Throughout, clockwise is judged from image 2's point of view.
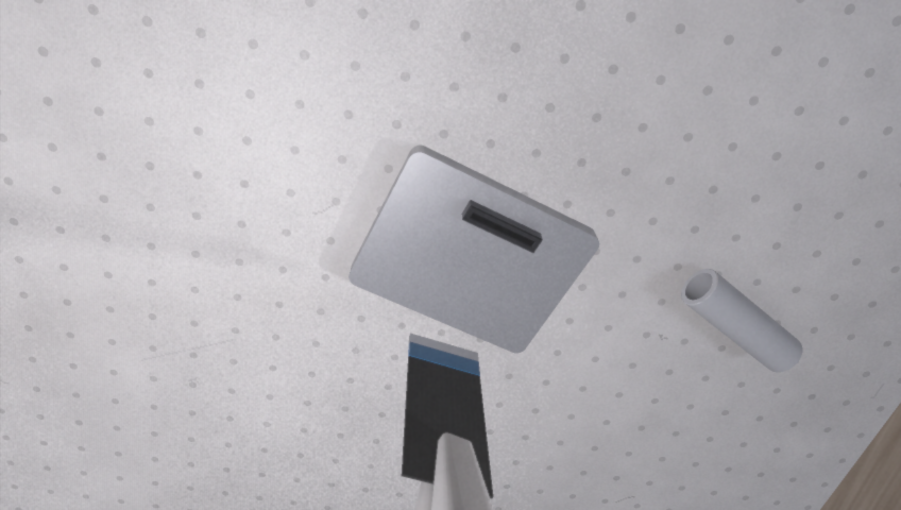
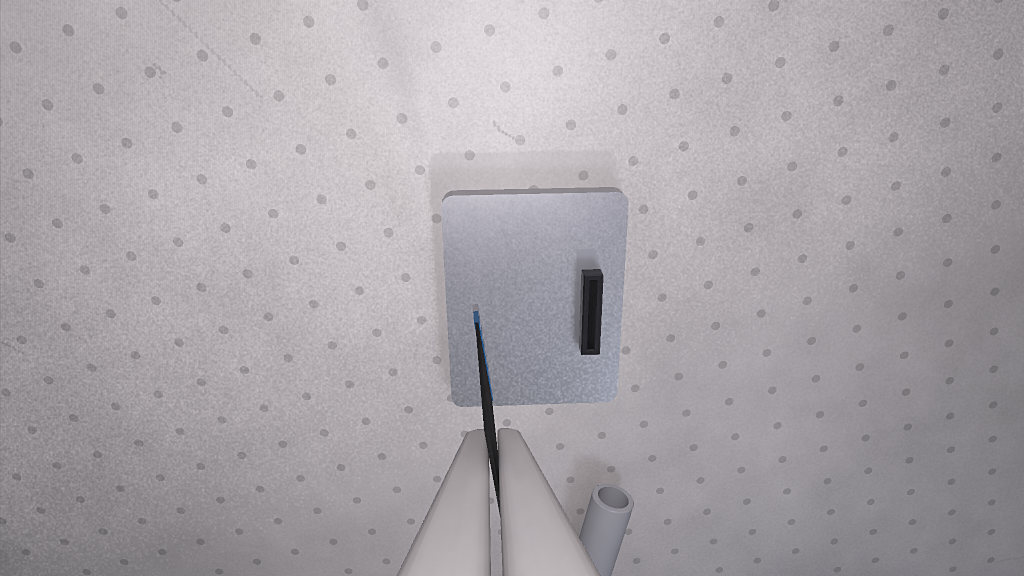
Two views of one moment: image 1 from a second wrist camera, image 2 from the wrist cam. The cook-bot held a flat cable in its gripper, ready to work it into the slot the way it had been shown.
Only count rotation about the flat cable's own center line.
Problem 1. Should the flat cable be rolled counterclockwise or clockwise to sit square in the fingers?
Clockwise
